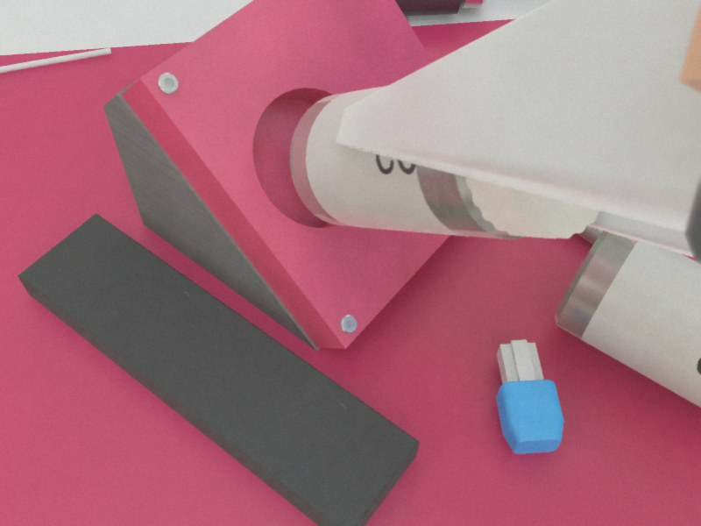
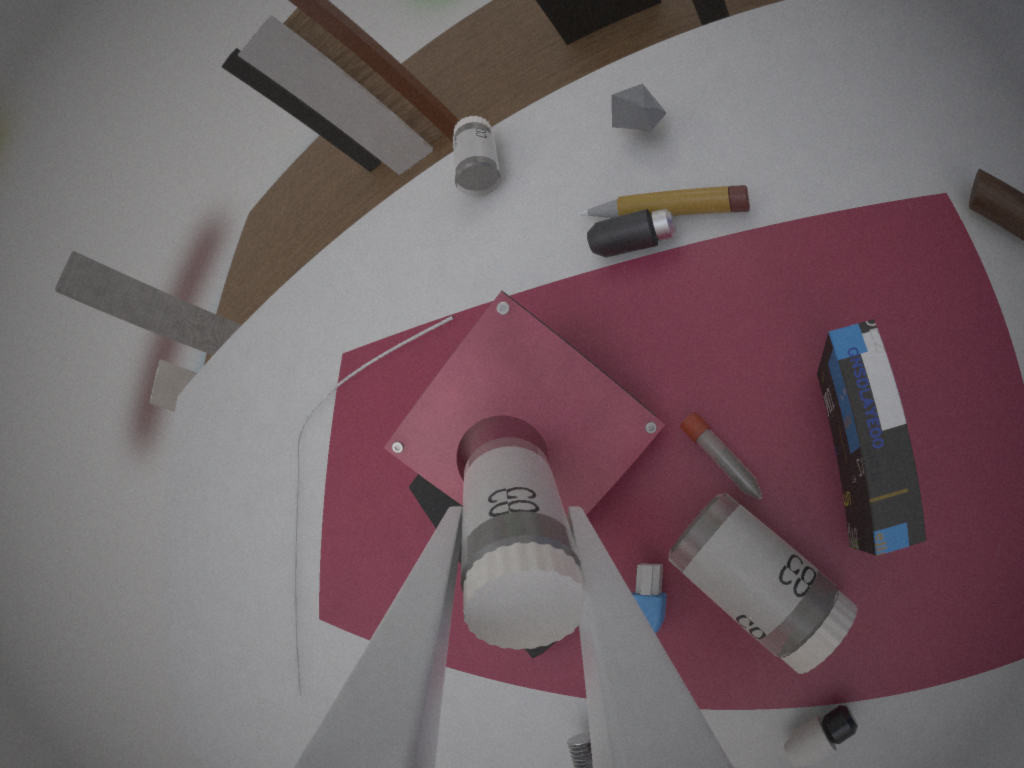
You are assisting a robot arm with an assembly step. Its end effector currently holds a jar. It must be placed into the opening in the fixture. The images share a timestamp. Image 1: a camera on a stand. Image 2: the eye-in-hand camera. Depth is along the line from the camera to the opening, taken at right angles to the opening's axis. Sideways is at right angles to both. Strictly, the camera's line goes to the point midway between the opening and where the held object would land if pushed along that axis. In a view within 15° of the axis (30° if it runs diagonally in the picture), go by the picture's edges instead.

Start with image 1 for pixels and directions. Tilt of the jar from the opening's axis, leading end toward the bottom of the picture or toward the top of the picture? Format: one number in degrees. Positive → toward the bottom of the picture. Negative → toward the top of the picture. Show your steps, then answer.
Leading end at [341, 160]
20 mm back along its center line: [382, 159]
If it were straight, that would be at [379, 147]
The difference has a component of 11.7 px toward the bottom of the picture
At about 3.55 px/mm, that's 11.7 / 3.55 = 3.3 mm
Its back end leans asin(3.3 / 20) = 9° that way, so its leading end points toward the top of the picture
Final answer: -9
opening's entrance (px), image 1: [316, 157]
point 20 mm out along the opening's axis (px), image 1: [350, 145]
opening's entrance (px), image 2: [502, 460]
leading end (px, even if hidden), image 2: [507, 474]
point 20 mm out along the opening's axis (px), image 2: [501, 476]
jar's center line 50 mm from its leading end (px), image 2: [516, 543]
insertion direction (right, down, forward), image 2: [0.01, -0.18, 0.98]
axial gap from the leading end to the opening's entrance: 11.7 mm
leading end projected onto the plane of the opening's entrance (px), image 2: [507, 465]
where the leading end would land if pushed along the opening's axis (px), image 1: [322, 167]
